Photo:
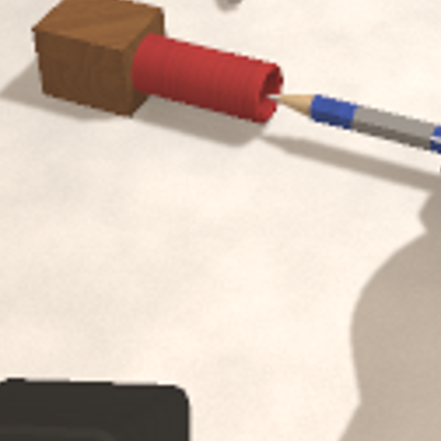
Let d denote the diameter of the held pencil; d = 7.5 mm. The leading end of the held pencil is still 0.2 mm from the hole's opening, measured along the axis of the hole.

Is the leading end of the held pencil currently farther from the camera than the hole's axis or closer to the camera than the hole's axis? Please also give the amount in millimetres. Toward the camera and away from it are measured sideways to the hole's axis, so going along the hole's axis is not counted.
Hard to tell from this view: probably between 10 mm closer and 1 mm farther. A closer look or another angle would help.
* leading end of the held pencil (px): (268, 95)
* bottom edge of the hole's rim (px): (264, 116)
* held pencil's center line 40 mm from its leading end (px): (411, 132)
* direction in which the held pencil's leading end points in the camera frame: [-0.90, -0.24, 0.35]
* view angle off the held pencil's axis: 68.3 deg
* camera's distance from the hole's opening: 34.7 cm
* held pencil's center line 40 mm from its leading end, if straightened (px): (411, 132)
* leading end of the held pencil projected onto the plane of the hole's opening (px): (268, 95)
